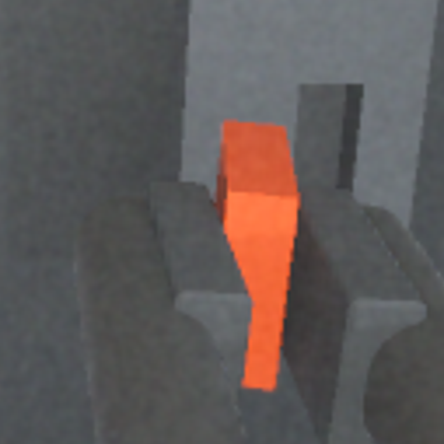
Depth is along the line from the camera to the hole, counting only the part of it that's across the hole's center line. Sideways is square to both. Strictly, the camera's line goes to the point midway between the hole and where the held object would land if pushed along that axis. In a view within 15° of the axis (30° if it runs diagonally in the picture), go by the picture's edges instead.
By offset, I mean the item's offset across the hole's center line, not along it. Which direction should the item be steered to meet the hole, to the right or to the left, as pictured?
It should be steered to the right.
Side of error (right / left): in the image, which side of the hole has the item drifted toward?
Left
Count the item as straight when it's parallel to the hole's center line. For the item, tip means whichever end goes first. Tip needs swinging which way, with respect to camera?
Toward the camera.
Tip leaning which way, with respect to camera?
Away from the camera.
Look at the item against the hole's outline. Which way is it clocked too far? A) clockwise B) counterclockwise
A
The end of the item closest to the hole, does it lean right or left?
It leans right.
